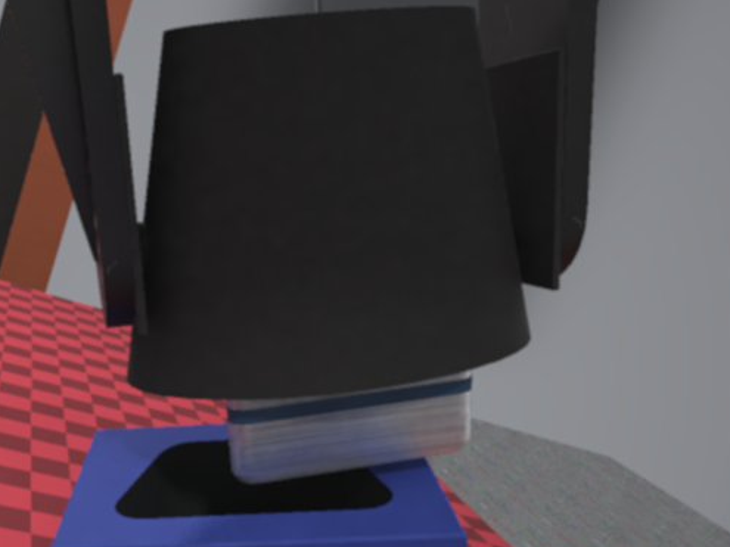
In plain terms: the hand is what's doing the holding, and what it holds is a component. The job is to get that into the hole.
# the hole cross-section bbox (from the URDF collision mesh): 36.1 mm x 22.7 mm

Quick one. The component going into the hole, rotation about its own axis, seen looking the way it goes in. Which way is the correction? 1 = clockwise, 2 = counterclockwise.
1

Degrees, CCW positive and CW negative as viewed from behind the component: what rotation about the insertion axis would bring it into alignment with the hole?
-12°

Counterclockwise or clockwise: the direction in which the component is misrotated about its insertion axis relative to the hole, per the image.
counterclockwise

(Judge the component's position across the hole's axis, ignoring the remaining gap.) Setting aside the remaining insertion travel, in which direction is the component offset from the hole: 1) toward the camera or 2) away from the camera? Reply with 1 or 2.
2

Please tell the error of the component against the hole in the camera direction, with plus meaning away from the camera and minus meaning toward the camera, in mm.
+3.8 mm

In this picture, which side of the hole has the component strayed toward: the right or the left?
It has strayed toward the right.

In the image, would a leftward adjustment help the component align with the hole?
Yes
